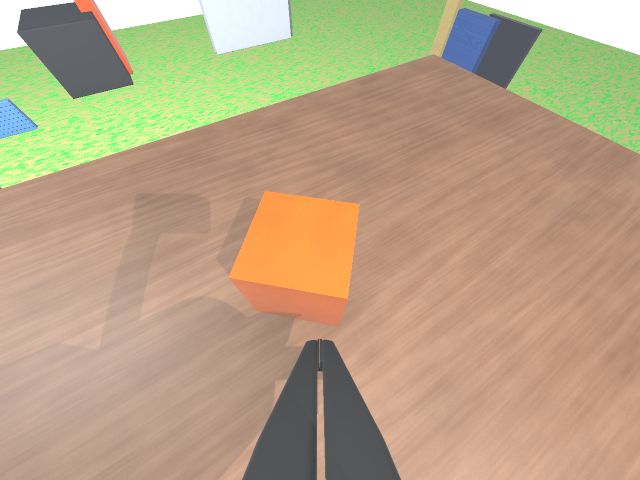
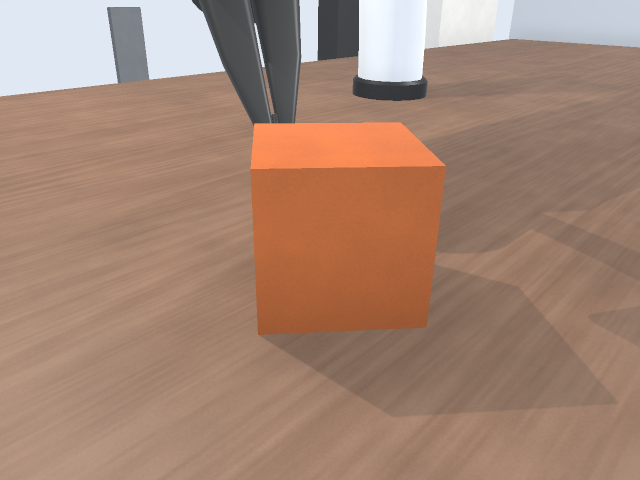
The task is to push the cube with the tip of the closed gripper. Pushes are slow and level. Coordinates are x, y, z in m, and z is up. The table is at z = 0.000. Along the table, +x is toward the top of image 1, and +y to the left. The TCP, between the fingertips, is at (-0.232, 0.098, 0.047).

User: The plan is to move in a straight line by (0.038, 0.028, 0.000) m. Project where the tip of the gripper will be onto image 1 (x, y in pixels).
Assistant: (271, 273)

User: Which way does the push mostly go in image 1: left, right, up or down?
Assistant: up

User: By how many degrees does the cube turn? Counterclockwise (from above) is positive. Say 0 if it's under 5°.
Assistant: -19
